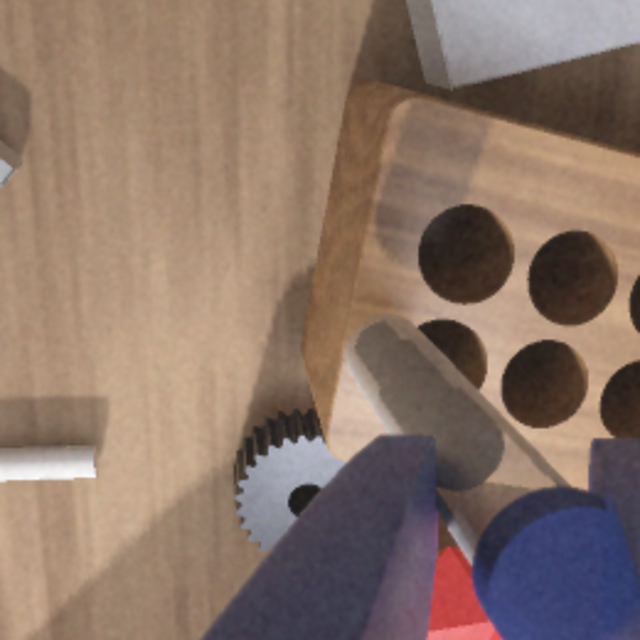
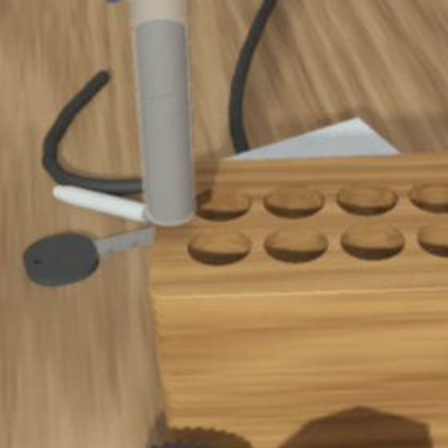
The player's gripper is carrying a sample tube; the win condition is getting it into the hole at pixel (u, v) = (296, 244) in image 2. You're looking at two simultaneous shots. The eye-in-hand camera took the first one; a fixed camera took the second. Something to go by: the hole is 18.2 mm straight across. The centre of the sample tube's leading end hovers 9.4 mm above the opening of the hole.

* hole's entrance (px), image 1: (545, 384)
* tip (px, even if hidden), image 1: (385, 352)
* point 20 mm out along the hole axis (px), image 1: (575, 417)
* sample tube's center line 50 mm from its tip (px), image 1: (457, 443)
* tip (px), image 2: (170, 213)
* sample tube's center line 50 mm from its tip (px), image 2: (161, 37)
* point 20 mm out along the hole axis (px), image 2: (294, 182)
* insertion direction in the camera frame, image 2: [0.04, 0.72, 0.69]
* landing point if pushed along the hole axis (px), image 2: (173, 242)
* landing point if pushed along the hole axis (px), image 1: (377, 338)
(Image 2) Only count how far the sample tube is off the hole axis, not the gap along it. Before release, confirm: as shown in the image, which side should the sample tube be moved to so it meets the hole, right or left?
Right
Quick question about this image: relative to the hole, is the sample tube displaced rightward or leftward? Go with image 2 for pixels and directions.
It's displaced leftward.
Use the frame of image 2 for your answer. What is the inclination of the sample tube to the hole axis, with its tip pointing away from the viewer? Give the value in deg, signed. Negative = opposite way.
-2
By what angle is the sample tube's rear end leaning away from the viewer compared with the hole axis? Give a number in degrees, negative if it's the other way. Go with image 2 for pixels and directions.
+2
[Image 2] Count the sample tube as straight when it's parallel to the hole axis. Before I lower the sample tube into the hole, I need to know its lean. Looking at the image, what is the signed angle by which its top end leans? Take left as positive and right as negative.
-3°
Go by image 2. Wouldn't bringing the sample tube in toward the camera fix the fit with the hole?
Yes
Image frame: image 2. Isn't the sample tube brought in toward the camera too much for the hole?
No
